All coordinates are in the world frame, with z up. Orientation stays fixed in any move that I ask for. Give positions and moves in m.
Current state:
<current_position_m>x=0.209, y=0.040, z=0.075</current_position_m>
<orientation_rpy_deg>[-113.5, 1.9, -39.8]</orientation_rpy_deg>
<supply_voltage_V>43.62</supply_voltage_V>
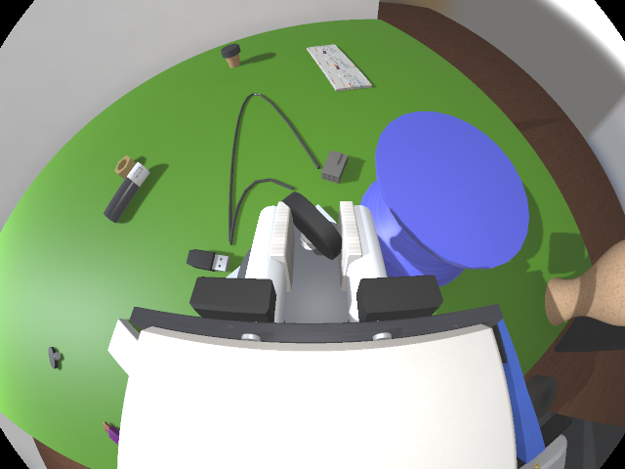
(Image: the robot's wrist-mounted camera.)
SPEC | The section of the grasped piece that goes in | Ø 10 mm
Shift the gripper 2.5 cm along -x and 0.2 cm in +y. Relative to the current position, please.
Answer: x=-0.025, y=0.002, z=0.000
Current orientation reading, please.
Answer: [-113.5, 1.9, -39.8]
